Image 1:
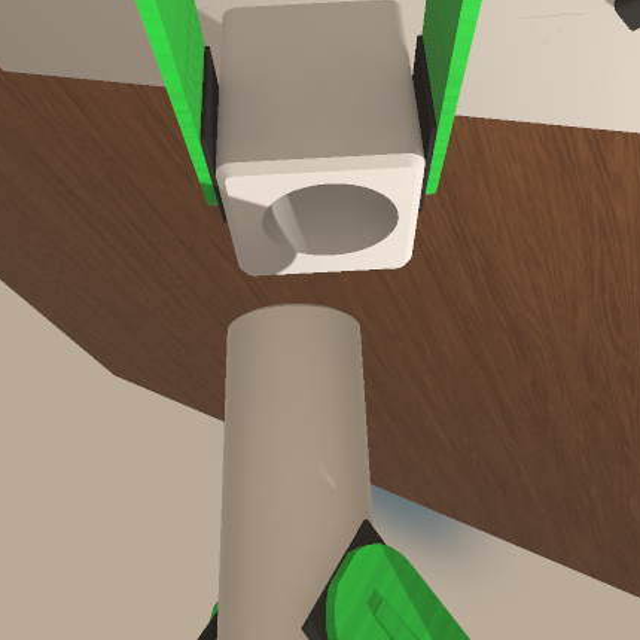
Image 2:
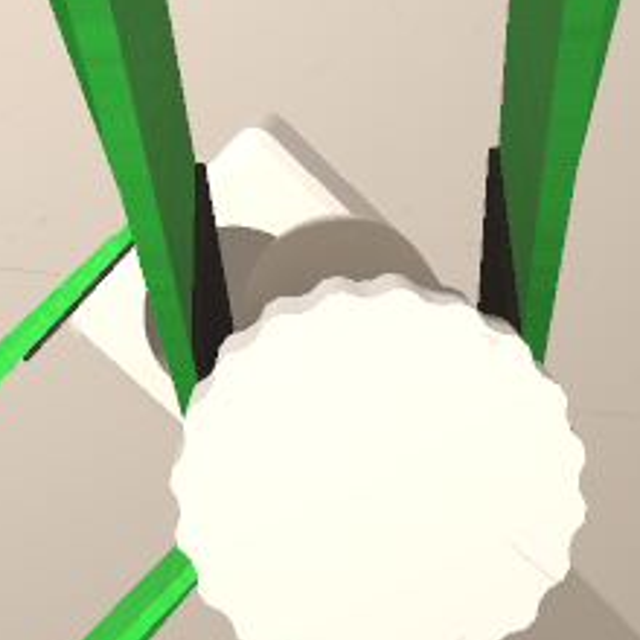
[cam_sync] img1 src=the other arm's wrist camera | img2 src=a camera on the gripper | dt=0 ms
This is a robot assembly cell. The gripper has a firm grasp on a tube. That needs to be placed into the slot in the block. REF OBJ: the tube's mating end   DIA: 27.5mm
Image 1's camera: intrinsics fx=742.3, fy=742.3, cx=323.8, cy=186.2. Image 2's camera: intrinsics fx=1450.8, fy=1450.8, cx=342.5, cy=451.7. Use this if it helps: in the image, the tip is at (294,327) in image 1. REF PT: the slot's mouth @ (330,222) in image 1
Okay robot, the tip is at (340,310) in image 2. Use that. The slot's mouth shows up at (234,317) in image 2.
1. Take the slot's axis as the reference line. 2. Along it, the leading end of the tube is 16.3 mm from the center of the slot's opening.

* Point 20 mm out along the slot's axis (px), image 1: (335,312)
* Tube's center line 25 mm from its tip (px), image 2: (348,344)
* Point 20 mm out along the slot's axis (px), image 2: (224,345)
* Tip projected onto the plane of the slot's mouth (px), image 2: (340,289)
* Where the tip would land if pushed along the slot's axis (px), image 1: (292,258)
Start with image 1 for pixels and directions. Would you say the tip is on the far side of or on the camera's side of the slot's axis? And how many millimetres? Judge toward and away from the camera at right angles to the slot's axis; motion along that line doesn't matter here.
14.5 mm to the far side
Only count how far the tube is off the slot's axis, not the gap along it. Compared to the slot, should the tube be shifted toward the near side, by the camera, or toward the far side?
Toward the near side, 14.5 mm.
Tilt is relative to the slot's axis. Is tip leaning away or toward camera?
toward
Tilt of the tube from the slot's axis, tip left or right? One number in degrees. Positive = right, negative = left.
1
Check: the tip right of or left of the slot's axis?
Left
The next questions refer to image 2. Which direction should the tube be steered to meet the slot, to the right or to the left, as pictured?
It should be steered to the left.
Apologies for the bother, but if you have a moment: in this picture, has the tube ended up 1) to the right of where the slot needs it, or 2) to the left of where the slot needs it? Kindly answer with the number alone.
1
